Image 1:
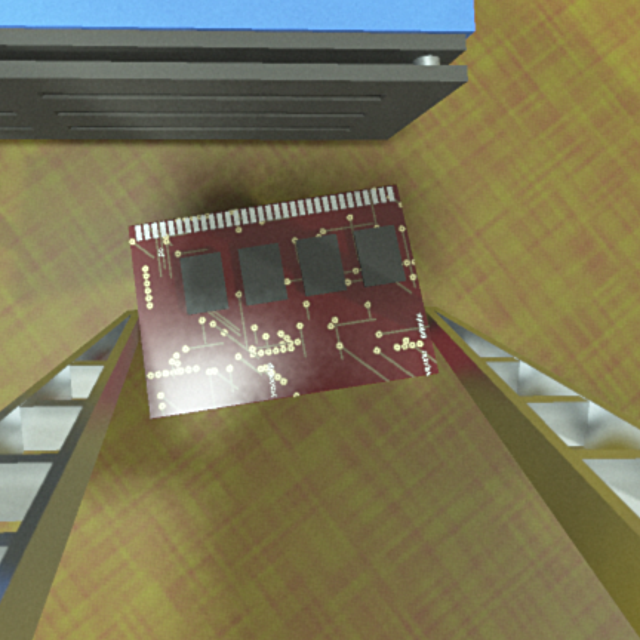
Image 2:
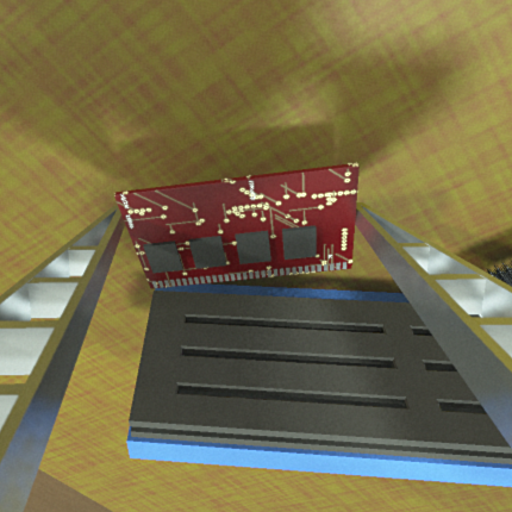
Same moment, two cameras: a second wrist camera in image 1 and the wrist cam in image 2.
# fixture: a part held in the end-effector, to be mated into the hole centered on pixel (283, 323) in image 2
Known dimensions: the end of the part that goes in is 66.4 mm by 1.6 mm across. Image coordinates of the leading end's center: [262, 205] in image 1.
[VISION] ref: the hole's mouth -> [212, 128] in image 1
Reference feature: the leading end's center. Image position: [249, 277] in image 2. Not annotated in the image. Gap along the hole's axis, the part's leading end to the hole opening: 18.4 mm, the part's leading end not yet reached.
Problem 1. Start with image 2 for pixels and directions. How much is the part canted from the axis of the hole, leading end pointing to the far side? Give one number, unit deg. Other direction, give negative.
+8
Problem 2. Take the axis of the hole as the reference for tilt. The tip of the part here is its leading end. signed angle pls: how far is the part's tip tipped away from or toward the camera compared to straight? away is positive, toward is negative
+8°
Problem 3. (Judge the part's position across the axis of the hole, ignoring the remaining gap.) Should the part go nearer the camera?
Yes
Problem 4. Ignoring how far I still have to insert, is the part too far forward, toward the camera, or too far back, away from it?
It's too far back.
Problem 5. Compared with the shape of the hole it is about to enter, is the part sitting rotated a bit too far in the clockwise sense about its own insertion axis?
No
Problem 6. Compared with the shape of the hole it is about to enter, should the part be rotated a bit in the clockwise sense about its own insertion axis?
Yes
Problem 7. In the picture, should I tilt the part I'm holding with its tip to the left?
Yes
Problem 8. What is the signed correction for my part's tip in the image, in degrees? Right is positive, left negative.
-7°
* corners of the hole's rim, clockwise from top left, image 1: [71, 126], [349, 127], [346, 130], [73, 129]
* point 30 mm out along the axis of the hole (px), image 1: [212, 252]
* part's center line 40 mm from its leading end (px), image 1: [291, 372]
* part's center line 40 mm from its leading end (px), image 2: [235, 192]
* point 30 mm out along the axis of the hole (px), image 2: [290, 262]
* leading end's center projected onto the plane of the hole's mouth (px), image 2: [246, 313]
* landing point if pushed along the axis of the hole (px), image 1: [261, 132]
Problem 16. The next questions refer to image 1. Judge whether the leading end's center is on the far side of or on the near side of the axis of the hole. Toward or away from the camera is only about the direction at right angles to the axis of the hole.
far side
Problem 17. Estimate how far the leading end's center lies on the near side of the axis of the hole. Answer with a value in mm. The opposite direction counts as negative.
-4
